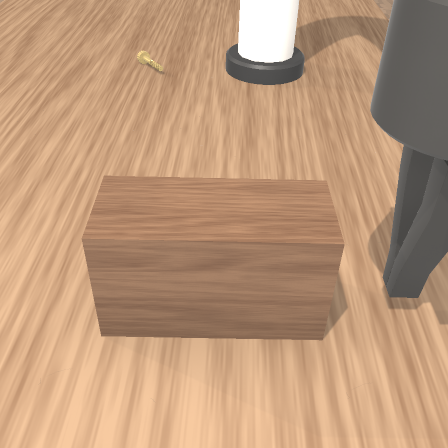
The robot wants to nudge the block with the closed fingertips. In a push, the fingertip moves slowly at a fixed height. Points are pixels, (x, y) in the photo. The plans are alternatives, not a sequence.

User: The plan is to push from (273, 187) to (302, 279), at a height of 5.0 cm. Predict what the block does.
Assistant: It slides, and turns clockwise by about 50° (seen from above).

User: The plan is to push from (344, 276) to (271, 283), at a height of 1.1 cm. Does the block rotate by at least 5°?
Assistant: No

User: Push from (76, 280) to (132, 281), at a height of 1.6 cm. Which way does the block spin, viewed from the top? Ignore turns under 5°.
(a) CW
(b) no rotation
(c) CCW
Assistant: b

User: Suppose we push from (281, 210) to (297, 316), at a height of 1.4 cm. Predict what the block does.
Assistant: It slides, and turns clockwise by about 50° (seen from above).

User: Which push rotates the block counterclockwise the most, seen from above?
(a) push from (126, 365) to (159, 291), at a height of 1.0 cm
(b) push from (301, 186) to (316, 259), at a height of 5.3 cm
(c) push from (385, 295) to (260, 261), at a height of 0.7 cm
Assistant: (c)

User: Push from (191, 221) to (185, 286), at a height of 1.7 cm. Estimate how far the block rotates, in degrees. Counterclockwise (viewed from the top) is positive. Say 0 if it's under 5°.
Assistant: 32

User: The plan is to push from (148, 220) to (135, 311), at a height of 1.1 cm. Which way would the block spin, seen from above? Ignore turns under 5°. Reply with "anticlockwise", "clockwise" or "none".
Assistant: anticlockwise

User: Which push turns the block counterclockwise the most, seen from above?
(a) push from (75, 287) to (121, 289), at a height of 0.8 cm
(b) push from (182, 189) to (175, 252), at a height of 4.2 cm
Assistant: (b)

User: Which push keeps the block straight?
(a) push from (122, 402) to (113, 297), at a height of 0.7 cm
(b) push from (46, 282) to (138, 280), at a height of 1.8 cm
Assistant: (b)
